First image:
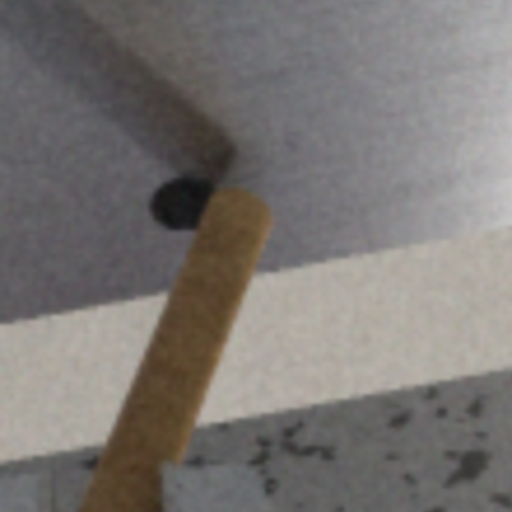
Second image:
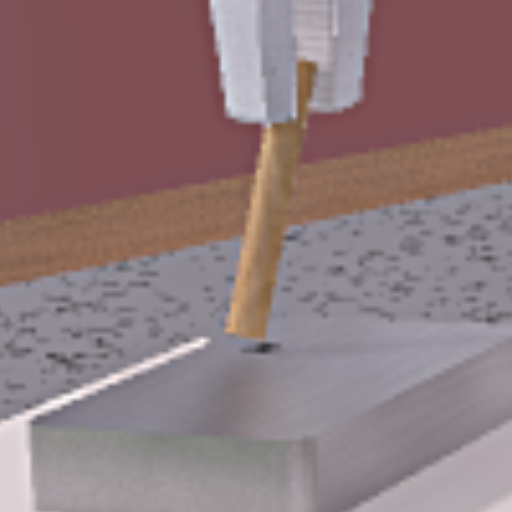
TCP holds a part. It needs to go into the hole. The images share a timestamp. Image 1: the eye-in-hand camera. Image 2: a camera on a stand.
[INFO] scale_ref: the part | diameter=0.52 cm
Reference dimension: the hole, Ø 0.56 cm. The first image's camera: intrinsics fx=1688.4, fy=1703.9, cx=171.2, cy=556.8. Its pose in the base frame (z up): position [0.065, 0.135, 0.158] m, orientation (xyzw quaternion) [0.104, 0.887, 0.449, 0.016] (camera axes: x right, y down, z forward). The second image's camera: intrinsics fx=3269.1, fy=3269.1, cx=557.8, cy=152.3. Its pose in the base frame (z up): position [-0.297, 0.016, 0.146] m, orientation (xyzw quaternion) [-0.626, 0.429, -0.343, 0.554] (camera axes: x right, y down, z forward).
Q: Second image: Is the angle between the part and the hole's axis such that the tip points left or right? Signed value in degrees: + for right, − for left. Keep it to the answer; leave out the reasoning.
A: -14
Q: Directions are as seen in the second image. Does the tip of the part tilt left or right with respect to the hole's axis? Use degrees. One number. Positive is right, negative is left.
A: -14
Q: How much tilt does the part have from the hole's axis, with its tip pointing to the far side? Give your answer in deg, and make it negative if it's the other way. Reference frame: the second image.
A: -14
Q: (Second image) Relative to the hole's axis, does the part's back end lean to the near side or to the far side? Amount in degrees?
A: Far side, 14 deg
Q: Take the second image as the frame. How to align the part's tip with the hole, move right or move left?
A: Right
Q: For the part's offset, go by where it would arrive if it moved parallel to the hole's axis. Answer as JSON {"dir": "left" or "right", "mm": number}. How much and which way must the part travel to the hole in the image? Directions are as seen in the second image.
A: {"dir": "right", "mm": 2}
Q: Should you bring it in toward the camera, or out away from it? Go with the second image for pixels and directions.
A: Out away from it
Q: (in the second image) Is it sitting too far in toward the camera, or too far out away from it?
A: Too far in toward the camera
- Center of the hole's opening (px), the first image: (184, 204)
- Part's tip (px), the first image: (239, 215)
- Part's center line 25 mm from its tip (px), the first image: (145, 447)
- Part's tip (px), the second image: (245, 336)
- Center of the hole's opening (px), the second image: (261, 348)
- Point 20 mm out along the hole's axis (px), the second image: (252, 199)
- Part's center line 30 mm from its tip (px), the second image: (288, 114)
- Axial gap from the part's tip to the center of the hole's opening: 2 mm
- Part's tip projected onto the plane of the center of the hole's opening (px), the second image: (246, 355)
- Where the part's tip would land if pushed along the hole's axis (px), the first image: (236, 194)
